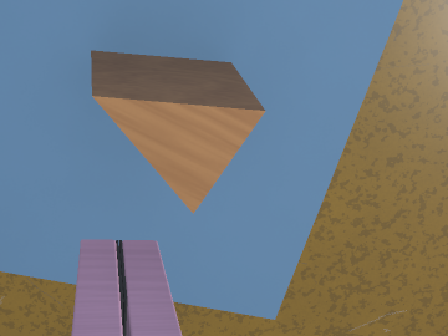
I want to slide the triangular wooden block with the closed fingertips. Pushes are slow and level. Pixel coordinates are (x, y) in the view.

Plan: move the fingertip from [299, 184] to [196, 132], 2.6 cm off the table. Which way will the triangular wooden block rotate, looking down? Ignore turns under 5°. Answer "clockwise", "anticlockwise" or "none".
none
